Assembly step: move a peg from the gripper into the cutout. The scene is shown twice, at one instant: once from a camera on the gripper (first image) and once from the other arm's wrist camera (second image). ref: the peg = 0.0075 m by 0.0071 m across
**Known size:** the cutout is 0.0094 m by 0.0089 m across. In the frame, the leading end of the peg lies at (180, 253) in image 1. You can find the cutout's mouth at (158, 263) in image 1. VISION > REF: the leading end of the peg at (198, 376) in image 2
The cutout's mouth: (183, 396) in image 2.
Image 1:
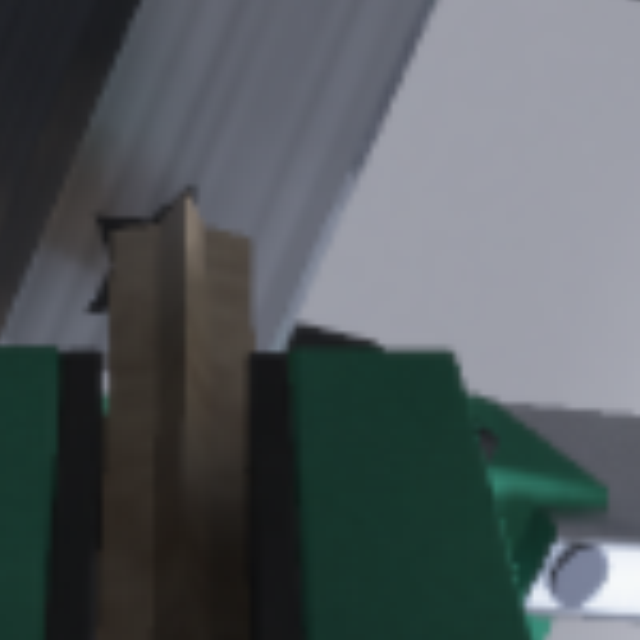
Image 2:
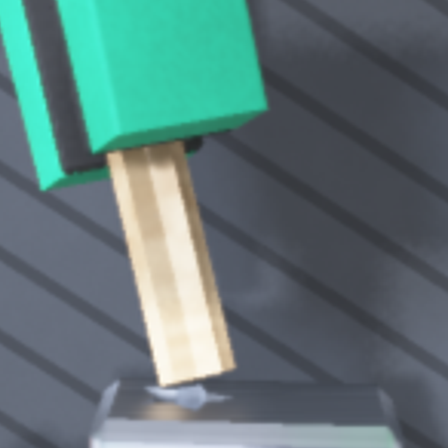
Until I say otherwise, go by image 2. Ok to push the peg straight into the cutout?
Not yet. Tilt the peg's tail end 14° to the right and 15° toward the viewer, pivoting on its tip. Turn it 22° clockwise, as seen from its tail end. Move the peg 1.4 mm to the left. Then slide it straight in.
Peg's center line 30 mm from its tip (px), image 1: (179, 578)
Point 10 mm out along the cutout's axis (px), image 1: (218, 332)
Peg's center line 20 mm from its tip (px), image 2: (151, 177)
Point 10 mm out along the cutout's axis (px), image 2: (184, 297)
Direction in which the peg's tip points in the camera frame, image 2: [0.23, 0.97, 0.00]
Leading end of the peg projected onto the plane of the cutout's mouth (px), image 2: (197, 397)
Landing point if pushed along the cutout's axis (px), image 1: (168, 239)

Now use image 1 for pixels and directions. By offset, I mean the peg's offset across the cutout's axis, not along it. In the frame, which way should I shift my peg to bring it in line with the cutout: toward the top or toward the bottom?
bottom

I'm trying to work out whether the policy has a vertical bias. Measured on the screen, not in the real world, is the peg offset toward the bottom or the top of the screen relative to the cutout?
Top
